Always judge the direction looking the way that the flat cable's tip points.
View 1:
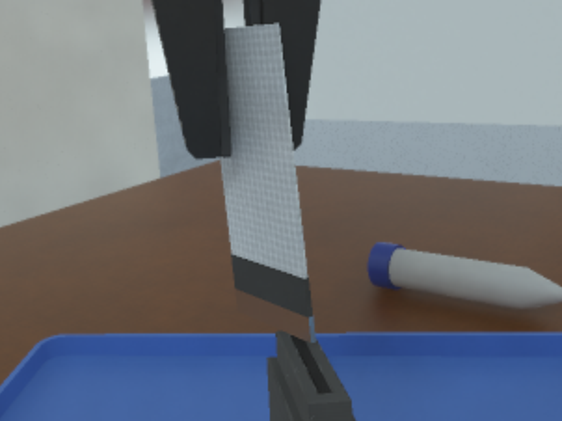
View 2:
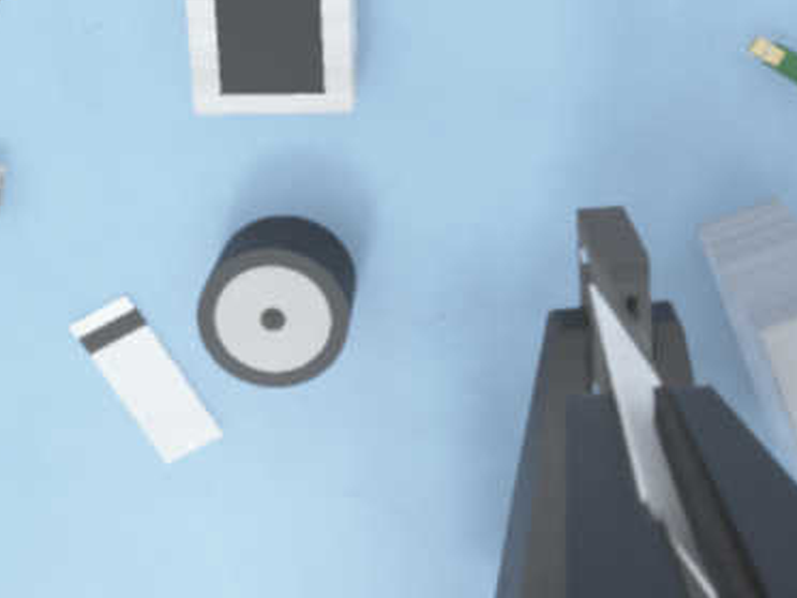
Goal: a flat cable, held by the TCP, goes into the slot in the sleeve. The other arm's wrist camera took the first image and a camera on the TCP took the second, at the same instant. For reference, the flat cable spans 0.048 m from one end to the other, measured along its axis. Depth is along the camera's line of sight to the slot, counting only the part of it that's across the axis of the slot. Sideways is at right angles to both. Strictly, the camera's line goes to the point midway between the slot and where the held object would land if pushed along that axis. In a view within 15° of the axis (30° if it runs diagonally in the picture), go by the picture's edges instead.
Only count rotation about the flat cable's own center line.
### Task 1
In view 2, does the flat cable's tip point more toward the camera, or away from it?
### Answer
Away

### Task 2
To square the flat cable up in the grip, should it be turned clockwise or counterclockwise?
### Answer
Clockwise

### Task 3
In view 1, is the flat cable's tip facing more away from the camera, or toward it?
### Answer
Away

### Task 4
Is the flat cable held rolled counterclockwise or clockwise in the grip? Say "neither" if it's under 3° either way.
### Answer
Counterclockwise
